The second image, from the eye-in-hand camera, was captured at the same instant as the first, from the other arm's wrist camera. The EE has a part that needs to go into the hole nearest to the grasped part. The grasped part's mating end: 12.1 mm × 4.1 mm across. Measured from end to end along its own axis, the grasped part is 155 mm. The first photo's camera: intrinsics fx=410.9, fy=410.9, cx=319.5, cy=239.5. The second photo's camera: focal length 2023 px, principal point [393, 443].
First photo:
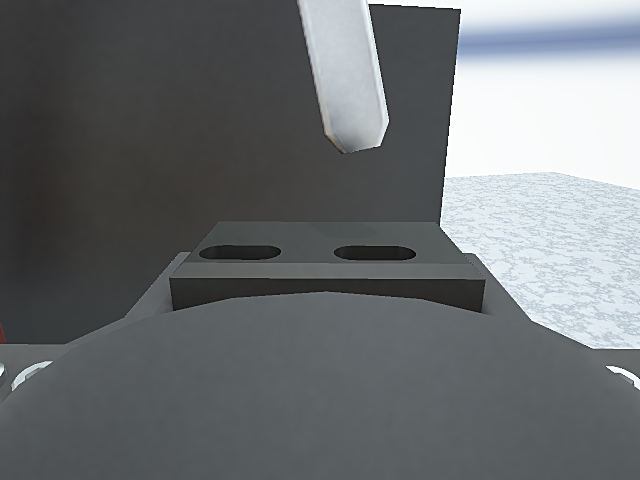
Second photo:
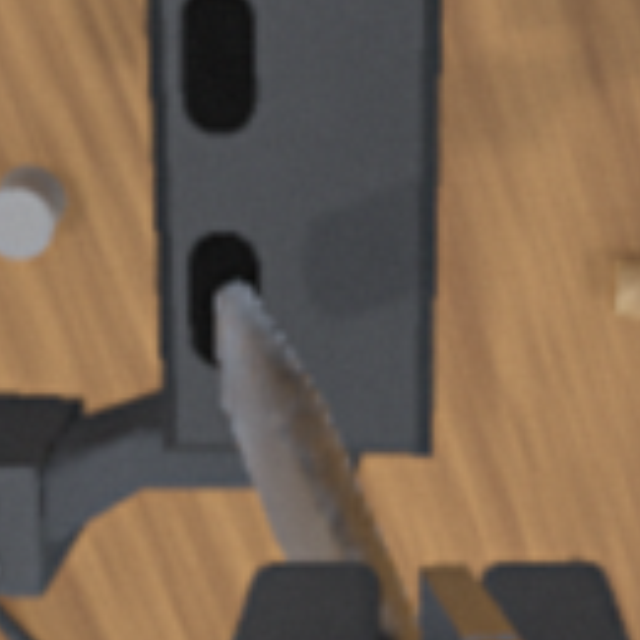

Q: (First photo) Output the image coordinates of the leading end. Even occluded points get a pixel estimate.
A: [360, 150]
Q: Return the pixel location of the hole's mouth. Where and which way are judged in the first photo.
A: [374, 252]
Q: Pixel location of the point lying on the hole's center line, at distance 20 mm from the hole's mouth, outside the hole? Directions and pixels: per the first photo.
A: [379, 147]
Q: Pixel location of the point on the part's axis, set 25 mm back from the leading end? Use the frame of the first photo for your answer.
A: [333, 7]
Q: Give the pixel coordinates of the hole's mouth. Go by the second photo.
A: [224, 301]
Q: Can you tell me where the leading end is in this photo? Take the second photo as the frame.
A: [235, 339]
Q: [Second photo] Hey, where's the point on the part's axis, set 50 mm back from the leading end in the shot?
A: [286, 445]
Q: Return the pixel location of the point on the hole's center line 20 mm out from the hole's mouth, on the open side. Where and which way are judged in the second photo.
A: [205, 371]
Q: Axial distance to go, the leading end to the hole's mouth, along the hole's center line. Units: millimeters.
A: 19.2 mm
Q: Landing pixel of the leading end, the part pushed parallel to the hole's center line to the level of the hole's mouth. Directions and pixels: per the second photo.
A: [250, 274]
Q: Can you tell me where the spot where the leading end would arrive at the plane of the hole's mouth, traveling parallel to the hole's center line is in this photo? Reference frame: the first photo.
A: [357, 247]
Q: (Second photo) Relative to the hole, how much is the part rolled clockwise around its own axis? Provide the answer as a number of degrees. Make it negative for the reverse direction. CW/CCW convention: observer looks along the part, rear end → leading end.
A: -1.5
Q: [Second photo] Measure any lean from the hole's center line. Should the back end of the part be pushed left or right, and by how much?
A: Left, 6.1°
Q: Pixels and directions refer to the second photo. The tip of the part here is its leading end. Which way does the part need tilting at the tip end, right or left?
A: Right
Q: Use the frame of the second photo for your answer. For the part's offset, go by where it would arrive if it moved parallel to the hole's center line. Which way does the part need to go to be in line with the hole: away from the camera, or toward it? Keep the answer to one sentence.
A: It needs to go away from the camera.
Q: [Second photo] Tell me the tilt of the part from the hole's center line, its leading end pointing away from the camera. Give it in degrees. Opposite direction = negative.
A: +14.1
